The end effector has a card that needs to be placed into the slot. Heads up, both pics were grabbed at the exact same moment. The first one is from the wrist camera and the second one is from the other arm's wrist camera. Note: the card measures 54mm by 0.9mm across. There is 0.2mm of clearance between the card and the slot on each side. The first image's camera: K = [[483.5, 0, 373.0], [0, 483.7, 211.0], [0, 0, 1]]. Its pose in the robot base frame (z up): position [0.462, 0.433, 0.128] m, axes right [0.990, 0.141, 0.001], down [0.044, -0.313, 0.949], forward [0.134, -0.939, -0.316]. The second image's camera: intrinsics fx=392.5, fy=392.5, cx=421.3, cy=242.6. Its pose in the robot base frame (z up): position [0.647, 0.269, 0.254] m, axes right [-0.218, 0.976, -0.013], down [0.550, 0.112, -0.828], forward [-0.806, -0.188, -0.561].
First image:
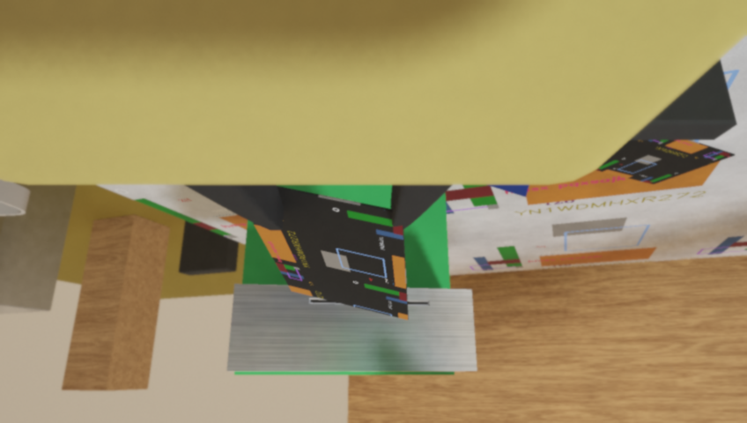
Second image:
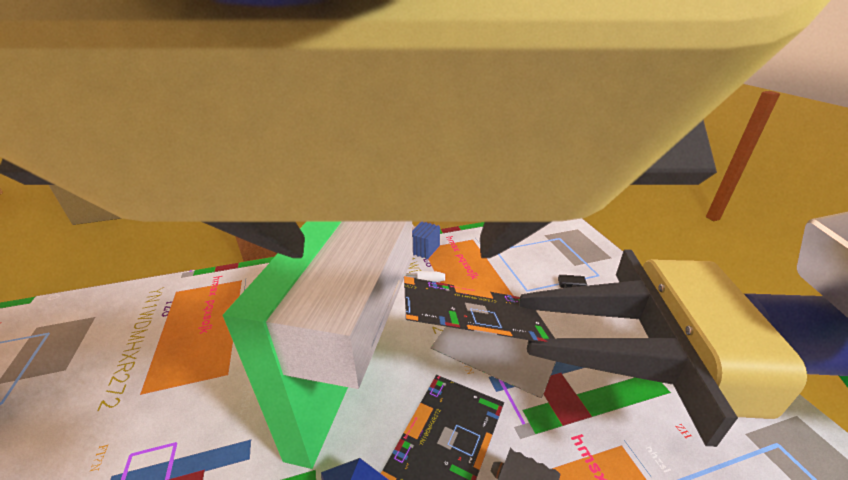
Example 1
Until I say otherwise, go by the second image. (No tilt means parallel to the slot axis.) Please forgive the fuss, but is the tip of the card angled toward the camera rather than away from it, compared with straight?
Yes
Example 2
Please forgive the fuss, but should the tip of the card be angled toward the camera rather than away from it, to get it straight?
No
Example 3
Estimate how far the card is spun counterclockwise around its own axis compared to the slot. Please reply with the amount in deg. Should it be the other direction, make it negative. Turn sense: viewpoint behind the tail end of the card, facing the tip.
-17
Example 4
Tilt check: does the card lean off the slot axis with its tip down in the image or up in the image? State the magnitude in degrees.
up, 1 degree
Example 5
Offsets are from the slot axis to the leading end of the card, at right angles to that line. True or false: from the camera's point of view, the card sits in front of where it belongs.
False
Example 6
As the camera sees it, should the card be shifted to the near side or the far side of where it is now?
the near side
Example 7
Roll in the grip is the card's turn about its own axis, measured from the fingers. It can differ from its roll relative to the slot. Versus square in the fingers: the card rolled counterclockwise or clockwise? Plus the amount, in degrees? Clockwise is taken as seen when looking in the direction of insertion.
clockwise, 16 degrees
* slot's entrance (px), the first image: (370, 301)
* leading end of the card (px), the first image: (348, 304)
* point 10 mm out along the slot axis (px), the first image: (373, 298)
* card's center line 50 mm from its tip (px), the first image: (330, 251)
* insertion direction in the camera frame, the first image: [-0.14, 0.31, 0.94]
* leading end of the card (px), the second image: (404, 295)
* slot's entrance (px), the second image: (387, 309)
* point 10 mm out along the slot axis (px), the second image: (404, 311)
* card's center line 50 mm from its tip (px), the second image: (485, 309)
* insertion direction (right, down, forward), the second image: [-0.98, -0.11, 0.19]
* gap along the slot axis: 7.6 mm
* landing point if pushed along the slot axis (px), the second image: (392, 293)
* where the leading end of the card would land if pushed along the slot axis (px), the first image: (346, 306)
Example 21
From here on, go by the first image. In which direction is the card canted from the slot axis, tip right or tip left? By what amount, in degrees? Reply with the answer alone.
right, 12 degrees
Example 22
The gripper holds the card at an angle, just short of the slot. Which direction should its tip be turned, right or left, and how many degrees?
Left, 12 degrees
